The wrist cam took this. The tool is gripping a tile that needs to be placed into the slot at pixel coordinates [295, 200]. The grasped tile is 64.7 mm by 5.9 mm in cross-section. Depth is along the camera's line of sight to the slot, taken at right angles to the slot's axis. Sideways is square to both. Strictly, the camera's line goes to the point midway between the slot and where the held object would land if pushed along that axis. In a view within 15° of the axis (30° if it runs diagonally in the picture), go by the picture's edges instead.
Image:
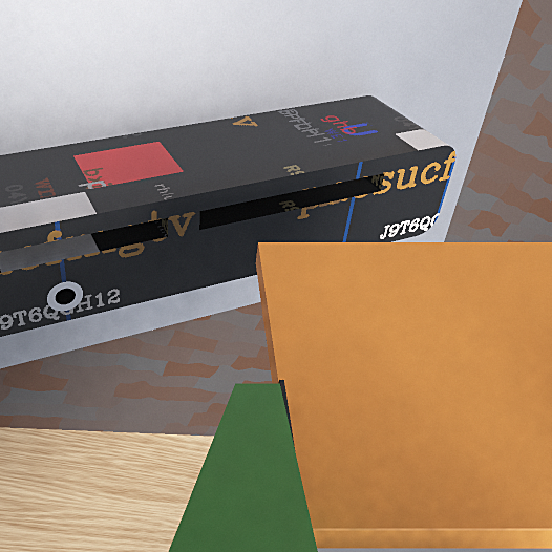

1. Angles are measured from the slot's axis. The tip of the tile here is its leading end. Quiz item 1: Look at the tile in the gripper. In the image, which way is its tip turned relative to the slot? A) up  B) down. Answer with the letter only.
A
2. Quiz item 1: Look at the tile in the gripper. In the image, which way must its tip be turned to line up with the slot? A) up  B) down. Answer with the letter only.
B
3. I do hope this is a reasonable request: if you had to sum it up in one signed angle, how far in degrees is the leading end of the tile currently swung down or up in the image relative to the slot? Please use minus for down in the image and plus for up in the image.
+18°
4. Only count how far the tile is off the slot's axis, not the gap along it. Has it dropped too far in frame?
No
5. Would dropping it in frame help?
Yes
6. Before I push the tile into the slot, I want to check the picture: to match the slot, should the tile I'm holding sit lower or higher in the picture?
lower
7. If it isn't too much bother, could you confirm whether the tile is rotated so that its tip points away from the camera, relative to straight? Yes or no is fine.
Yes
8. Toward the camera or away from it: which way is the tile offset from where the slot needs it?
Toward
